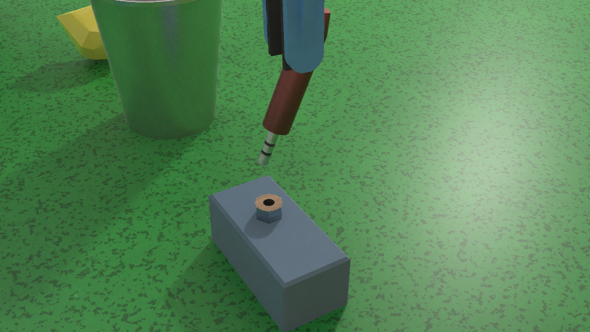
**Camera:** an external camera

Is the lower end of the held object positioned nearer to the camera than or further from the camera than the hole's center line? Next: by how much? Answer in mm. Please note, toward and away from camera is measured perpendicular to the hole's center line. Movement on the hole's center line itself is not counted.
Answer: 6.1 mm nearer

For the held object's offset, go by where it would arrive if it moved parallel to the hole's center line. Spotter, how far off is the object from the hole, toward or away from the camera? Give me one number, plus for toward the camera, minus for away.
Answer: +6.1 mm

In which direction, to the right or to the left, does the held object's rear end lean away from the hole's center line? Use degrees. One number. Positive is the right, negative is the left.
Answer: +19

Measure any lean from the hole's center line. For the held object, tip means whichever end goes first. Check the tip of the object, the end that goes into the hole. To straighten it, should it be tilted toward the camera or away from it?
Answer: Away from it
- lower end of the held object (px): x=262, y=163
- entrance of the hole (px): x=268, y=202
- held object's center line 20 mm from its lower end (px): x=282, y=111
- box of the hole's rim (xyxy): [263, 199, 274, 206]
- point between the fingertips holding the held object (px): x=293, y=59
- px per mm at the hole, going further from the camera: 1.8
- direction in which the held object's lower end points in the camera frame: [-0.33, 0.81, 0.47]
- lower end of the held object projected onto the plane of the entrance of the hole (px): x=263, y=213
